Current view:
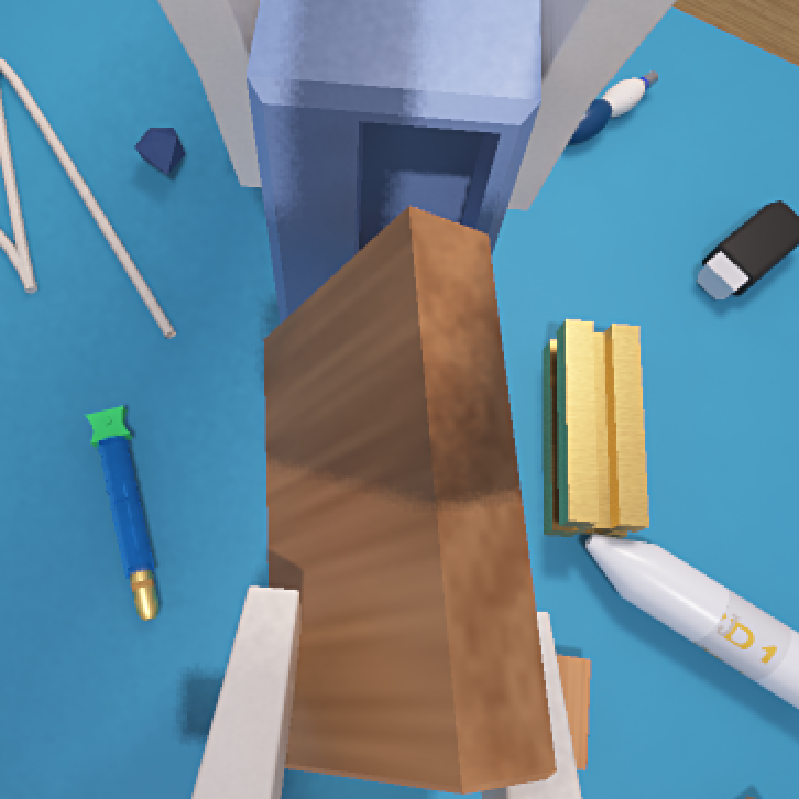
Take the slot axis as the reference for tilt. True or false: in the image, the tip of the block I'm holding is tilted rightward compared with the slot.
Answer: False

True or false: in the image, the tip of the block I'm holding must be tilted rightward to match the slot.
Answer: True

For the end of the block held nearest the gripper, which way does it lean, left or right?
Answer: right

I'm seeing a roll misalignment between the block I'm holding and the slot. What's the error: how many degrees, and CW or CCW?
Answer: 31.3° CW

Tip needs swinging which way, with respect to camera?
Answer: Away from the camera.

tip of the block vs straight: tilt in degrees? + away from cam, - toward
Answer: -4.4°

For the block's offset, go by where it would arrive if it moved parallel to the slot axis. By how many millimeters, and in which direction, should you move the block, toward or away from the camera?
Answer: 4 mm away from the camera

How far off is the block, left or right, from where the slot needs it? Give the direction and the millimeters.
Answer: 7 mm left

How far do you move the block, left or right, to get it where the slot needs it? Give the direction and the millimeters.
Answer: 7 mm right

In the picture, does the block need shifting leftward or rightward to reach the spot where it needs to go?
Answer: It needs shifting rightward.

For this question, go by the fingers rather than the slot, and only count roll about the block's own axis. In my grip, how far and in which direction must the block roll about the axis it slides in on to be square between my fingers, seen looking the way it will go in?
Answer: 31.6° counterclockwise

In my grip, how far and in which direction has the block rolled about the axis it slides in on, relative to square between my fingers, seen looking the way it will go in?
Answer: 31.6° clockwise

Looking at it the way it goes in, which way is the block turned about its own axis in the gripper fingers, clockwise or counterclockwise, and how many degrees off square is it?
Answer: 31.6° clockwise
